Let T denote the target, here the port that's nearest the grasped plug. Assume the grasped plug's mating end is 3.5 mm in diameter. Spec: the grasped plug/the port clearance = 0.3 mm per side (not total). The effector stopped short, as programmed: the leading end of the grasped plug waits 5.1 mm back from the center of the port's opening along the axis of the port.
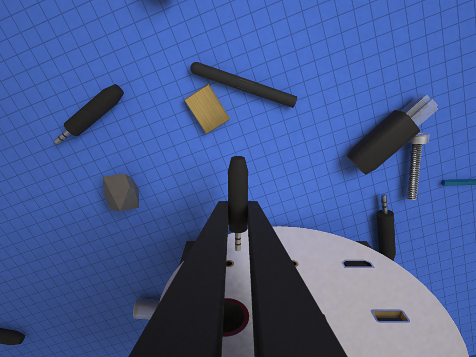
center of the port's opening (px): (228, 263)
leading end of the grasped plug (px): (237, 250)
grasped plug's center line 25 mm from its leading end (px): (237, 209)
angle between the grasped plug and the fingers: 90°
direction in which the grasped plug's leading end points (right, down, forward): [0.00, 0.94, 0.35]
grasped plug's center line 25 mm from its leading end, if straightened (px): (237, 209)
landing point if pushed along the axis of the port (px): (237, 257)
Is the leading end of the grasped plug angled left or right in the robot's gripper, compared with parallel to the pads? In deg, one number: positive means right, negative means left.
0
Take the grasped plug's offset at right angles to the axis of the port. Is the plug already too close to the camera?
No
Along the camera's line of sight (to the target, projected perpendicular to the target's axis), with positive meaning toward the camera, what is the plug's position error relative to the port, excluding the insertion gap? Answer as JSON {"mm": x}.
{"mm": -5.0}
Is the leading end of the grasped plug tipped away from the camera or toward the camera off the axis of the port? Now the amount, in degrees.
0°
